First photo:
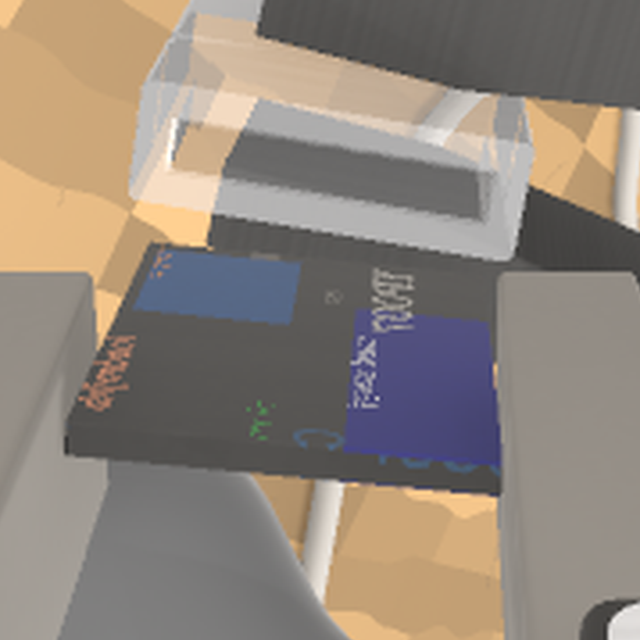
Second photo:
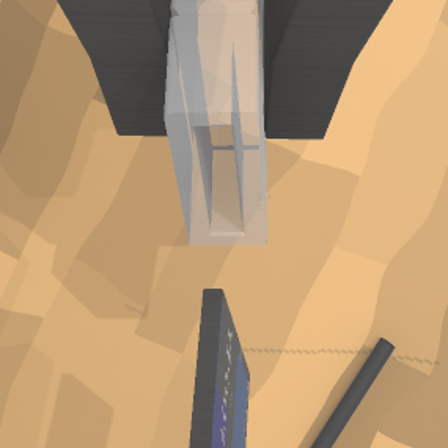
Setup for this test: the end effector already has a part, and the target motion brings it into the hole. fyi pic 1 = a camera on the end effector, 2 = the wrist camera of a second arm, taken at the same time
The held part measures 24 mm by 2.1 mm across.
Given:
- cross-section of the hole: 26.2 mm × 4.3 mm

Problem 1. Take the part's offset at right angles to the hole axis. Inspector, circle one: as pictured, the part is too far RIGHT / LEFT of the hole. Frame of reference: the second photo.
Right
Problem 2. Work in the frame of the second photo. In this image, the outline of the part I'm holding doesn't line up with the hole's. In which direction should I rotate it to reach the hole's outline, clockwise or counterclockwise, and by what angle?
Clockwise, 4.0°.
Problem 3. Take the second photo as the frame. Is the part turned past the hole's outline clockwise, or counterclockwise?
counterclockwise
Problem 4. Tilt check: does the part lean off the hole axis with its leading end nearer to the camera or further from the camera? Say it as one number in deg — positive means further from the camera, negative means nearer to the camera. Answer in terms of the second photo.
-0.4
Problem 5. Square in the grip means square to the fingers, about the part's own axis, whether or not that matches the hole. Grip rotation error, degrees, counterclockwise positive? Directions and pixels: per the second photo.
-6.3°
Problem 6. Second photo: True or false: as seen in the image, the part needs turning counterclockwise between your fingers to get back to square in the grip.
True
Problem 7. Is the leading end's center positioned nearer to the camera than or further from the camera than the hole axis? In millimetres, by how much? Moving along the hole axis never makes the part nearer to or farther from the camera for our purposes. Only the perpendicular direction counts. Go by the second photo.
0.1 mm nearer
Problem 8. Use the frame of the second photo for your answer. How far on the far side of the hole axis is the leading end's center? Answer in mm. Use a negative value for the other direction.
-0.1
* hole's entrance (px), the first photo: (330, 172)
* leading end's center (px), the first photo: (315, 271)
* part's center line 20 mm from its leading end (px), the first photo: (298, 376)
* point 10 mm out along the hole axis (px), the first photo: (324, 213)
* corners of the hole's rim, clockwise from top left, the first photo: (176, 120), (491, 174), (482, 222), (169, 169)
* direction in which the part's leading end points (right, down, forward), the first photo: [-0.02, -0.23, 0.97]
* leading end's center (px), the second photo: (228, 333)
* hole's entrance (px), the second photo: (220, 185)
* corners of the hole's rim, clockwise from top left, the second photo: (193, 128), (231, 127), (242, 234), (210, 234)
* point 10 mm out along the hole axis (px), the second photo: (218, 261)
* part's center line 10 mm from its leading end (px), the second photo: (221, 425)
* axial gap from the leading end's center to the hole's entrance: 18.7 mm
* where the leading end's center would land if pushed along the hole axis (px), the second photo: (230, 185)
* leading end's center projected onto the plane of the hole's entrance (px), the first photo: (328, 186)
